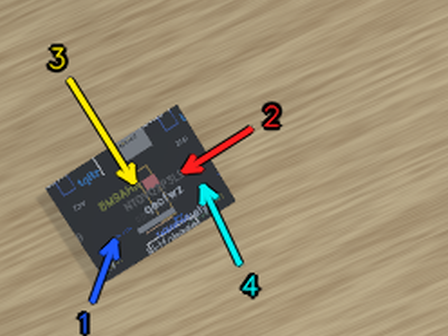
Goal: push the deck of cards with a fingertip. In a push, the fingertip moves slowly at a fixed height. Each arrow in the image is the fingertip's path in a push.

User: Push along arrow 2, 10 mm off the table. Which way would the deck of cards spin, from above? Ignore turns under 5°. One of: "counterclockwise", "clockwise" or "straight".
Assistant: straight
